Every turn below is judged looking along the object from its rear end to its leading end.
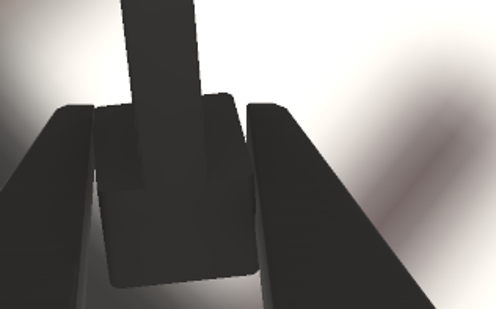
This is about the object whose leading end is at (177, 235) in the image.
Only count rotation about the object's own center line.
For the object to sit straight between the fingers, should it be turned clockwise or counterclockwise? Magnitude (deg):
5° clockwise
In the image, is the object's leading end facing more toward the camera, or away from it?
Away
